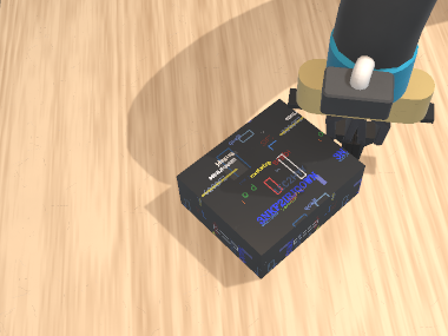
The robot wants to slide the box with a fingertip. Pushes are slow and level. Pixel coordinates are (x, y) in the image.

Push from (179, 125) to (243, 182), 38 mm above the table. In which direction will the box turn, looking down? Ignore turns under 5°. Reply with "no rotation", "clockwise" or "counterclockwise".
counterclockwise
